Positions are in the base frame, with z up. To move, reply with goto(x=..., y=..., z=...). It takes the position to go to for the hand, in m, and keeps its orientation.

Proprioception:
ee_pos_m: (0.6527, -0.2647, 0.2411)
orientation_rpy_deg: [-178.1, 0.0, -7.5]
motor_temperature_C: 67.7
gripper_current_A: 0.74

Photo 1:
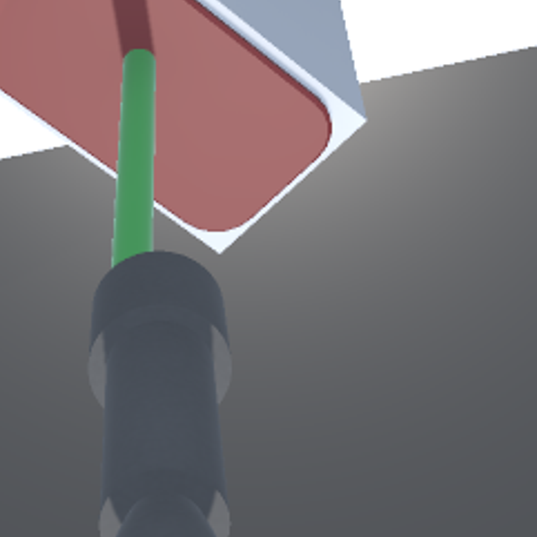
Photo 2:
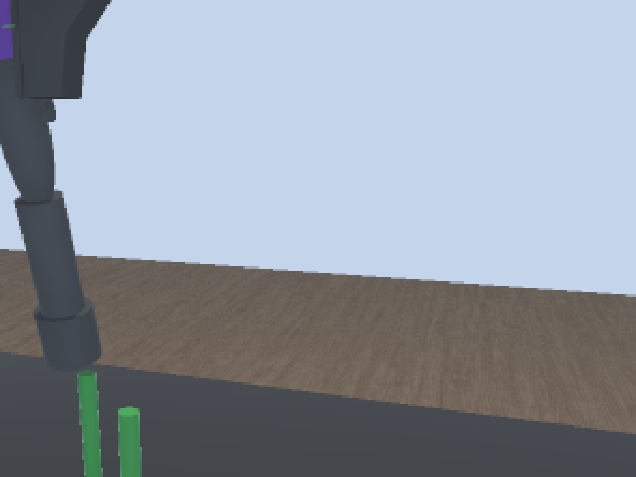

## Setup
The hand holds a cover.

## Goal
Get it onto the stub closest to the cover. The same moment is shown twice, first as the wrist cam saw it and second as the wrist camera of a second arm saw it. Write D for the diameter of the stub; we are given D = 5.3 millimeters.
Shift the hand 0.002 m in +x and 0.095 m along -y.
goto(x=0.6547, y=-0.3597, z=0.2411)
